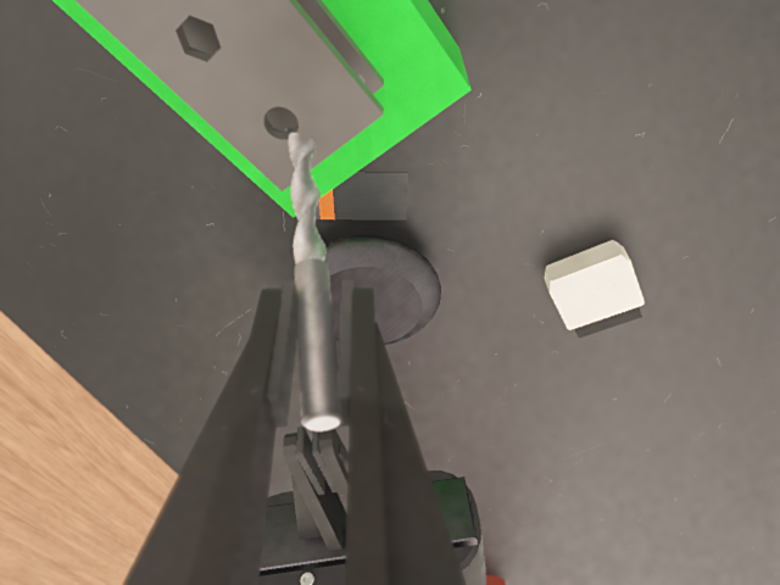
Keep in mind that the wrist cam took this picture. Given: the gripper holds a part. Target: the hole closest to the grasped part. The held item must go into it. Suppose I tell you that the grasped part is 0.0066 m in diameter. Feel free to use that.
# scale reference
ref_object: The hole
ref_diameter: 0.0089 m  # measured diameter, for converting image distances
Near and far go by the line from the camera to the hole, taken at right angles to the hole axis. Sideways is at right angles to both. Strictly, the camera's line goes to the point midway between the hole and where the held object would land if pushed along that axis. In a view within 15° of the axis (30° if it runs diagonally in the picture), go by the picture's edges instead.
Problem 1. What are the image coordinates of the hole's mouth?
[281, 123]

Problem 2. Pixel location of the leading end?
[302, 139]

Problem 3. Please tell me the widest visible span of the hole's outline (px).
36

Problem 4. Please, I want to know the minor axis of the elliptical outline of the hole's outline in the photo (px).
31

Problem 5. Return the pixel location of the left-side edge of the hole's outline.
[264, 117]

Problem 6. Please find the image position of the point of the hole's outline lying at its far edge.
[277, 138]

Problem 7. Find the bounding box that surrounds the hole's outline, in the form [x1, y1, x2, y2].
[263, 106, 298, 139]

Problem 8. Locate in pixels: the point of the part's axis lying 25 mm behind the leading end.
[307, 212]

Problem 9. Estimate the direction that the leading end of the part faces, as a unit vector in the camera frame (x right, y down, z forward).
[-0.14, -0.79, 0.59]

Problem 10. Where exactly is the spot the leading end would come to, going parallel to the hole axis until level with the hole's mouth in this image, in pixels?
[306, 122]

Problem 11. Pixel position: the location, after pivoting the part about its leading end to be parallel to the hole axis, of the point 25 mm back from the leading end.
[287, 197]

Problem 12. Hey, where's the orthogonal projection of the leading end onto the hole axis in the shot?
[275, 140]

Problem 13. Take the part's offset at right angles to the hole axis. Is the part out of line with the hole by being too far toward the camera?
Yes

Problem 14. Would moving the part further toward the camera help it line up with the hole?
No

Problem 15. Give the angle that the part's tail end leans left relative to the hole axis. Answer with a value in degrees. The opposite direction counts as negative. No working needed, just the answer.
-11

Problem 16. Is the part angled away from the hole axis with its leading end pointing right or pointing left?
left

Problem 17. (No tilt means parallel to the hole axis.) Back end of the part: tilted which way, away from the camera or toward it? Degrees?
Away from the camera, 6°

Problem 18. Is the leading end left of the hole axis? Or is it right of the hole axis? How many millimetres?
5.9 mm right
